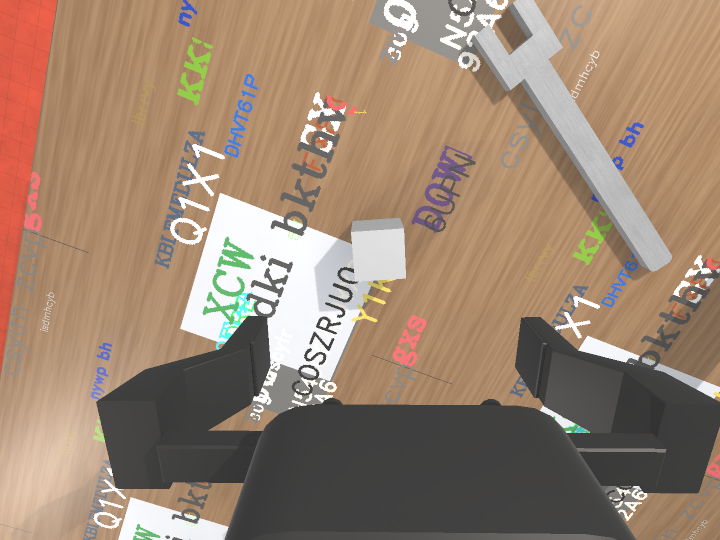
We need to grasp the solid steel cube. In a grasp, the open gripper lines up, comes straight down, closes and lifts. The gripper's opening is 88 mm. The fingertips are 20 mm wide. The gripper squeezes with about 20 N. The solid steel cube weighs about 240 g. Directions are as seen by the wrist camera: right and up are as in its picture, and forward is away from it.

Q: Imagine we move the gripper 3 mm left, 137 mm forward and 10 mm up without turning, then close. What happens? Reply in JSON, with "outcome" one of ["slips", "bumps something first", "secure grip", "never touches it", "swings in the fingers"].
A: {"outcome": "never touches it"}
